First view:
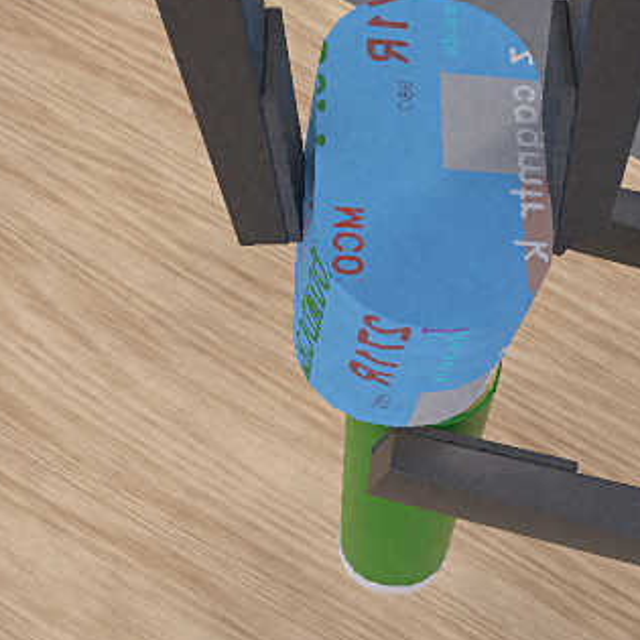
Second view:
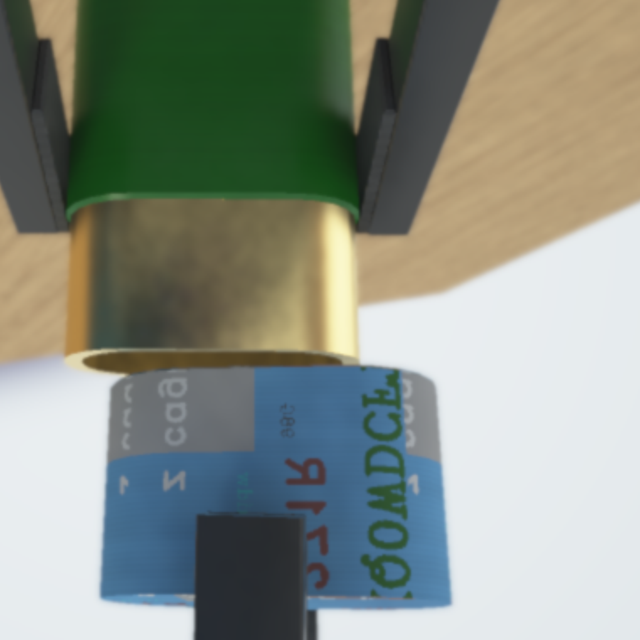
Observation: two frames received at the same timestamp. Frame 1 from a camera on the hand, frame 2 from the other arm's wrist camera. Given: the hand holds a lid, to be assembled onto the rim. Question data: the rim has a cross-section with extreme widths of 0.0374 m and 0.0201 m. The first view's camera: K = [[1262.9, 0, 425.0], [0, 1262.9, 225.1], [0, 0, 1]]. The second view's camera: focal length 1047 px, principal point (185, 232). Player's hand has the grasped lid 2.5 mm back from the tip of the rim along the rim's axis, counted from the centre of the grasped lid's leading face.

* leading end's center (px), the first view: (396, 266)
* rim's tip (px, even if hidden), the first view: (444, 229)
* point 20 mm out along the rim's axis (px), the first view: (459, 140)
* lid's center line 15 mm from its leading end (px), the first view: (415, 203)
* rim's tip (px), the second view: (211, 364)
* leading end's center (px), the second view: (271, 391)
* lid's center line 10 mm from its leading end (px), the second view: (271, 468)
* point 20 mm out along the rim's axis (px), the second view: (211, 527)
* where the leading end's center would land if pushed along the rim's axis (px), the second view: (270, 371)
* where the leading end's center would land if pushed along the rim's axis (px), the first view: (395, 276)
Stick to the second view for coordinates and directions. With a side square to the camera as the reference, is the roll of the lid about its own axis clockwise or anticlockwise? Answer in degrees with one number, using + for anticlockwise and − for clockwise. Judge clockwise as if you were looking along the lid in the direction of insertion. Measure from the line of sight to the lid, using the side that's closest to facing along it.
+4.4
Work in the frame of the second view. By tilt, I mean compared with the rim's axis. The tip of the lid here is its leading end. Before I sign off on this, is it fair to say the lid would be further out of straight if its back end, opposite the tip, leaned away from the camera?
No
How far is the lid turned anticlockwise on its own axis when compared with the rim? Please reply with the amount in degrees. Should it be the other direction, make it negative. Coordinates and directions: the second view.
+7.6
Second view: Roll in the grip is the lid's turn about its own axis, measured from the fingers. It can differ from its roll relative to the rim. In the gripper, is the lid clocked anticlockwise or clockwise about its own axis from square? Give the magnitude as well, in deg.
0.2° clockwise
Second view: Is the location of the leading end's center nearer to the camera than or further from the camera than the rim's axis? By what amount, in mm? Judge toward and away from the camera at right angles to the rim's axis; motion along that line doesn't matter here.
5.6 mm further
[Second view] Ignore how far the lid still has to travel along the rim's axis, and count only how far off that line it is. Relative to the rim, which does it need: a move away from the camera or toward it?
toward
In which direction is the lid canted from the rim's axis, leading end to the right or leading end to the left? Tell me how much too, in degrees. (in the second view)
0.4° right
